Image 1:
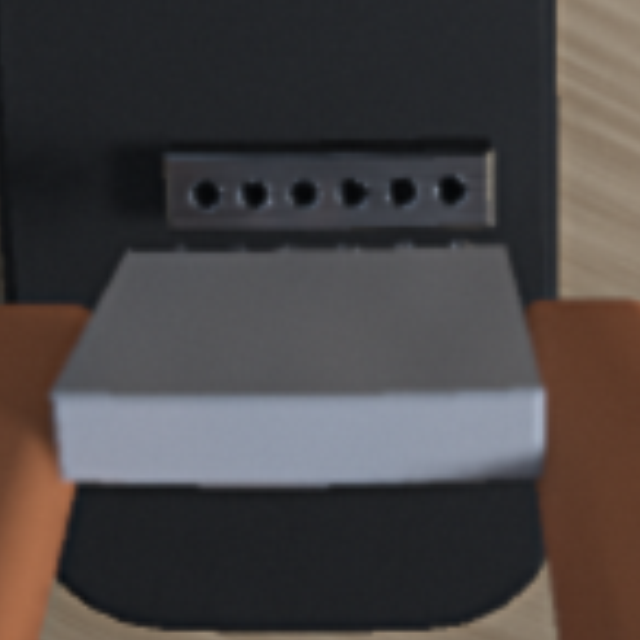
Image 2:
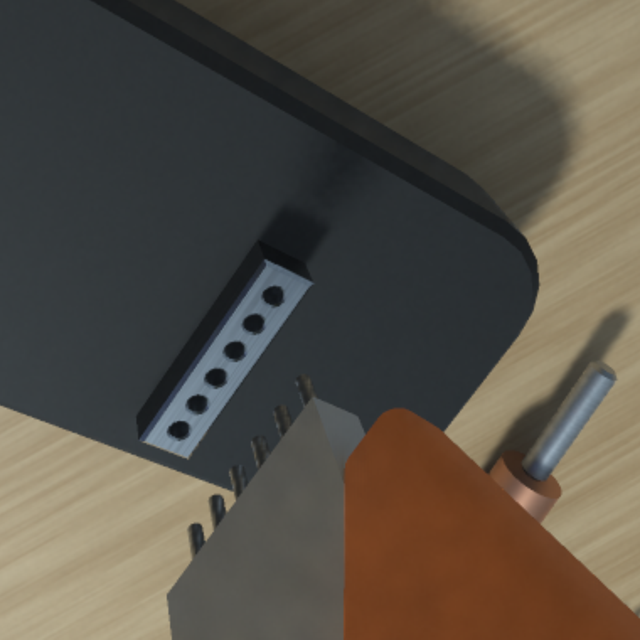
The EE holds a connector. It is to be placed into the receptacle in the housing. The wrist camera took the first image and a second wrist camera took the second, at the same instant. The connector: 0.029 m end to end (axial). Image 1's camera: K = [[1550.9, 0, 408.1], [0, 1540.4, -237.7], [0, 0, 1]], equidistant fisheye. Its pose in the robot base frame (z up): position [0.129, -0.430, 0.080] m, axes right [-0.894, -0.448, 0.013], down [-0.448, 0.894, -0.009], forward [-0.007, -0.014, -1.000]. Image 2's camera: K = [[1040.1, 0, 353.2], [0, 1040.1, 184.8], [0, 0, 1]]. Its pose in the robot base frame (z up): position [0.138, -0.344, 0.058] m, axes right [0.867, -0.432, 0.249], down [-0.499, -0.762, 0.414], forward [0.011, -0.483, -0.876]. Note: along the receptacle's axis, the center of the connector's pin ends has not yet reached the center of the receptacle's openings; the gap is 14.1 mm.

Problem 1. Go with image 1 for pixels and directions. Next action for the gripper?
It's lined up and straight, so slide it straight in.

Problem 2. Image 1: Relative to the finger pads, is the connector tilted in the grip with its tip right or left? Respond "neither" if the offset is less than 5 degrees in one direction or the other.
neither
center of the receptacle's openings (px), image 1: (328, 194)
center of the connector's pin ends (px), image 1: (320, 253)
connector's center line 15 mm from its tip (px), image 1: (309, 337)
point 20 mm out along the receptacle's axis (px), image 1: (315, 283)
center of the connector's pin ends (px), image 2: (248, 456)
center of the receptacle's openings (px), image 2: (225, 365)
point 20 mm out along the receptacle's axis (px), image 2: (260, 502)
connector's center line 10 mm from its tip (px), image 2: (268, 537)
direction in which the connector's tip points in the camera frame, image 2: [-0.25, -0.42, 0.87]
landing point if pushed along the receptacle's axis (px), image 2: (225, 365)
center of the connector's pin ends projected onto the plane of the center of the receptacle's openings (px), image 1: (329, 194)

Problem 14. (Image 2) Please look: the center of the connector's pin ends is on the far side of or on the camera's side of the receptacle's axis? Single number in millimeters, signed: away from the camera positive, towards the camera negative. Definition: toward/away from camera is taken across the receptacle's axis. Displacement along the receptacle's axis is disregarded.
0.0
